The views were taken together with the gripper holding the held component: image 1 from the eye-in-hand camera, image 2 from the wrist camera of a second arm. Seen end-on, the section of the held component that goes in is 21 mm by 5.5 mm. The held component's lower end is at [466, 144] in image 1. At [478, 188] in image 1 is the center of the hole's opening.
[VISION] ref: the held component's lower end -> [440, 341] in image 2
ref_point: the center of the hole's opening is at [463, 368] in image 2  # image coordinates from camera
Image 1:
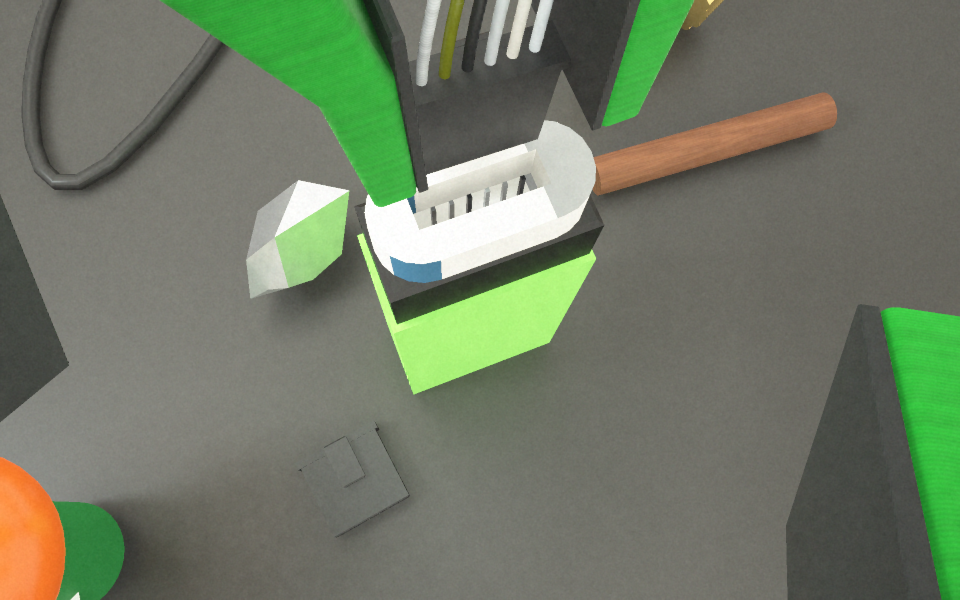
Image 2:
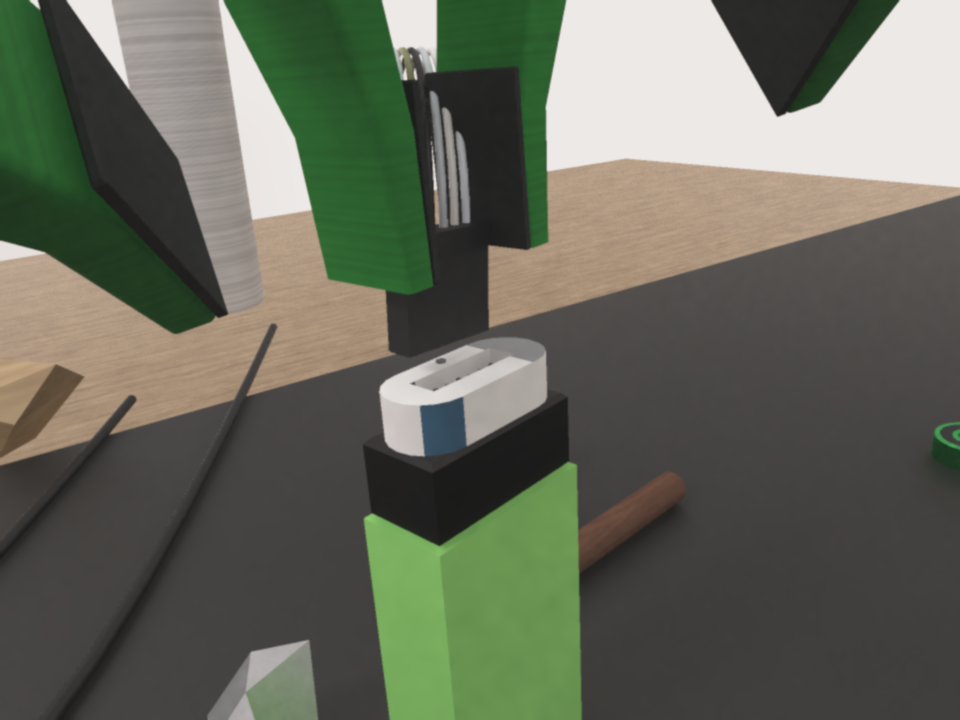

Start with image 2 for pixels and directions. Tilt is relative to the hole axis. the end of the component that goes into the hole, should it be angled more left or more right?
right
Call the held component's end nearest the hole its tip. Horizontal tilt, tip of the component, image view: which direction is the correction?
Right
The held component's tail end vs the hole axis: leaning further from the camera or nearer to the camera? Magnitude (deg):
further, 1°
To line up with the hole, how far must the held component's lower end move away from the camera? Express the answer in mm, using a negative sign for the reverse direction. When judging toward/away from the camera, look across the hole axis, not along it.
-4.1
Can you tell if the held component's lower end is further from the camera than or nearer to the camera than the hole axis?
further
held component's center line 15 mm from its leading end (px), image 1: [474, 91]
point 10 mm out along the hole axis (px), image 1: [481, 159]
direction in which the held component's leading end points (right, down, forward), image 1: [-0.09, 0.27, 0.96]
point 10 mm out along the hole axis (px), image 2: [460, 316]
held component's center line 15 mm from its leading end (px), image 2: [438, 262]
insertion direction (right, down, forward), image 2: [0.06, 0.93, 0.36]
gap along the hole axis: 4.2 mm
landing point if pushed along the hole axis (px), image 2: [442, 362]
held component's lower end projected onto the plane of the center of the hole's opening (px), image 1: [466, 157]
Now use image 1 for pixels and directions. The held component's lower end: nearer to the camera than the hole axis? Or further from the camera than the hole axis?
further
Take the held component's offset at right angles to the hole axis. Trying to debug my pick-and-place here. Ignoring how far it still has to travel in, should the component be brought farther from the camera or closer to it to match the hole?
Closer
